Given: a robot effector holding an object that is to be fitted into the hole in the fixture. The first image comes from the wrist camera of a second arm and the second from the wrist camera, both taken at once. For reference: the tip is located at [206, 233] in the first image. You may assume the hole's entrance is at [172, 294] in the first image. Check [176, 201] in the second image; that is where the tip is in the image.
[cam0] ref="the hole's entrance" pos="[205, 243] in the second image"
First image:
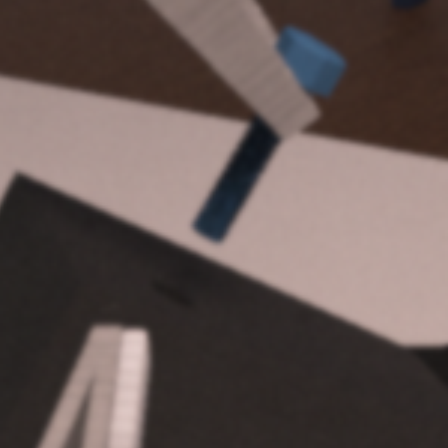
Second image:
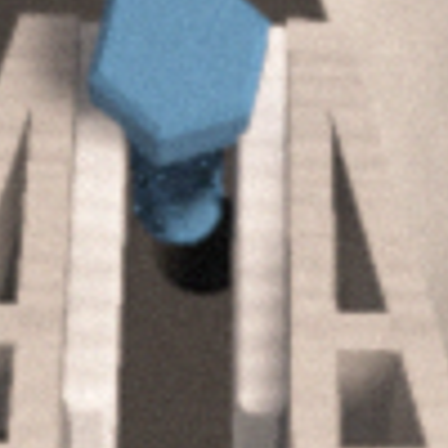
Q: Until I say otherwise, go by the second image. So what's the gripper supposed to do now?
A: Tilt the object's back end 5.4° to the left, pivoting on its tip. Shift the object 0.9 mm to the right. Then slide it straight in.

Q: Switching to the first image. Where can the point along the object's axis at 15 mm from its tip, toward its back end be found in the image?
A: [264, 135]

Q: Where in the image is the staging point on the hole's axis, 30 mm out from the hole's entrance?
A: [285, 91]

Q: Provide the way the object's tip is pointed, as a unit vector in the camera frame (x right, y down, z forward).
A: [-0.51, 0.80, 0.31]

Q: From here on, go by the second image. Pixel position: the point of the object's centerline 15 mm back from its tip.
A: [177, 126]

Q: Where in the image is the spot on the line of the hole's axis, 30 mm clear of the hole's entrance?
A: [156, 98]

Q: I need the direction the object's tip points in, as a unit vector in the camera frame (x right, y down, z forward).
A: [-0.02, 0.28, 0.96]

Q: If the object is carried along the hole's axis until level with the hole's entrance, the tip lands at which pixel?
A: [190, 240]

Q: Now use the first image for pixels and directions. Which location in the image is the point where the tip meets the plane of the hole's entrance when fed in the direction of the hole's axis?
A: [173, 293]

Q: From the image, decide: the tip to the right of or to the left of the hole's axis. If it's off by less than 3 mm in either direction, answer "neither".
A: neither

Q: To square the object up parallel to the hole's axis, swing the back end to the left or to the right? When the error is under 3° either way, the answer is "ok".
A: ok
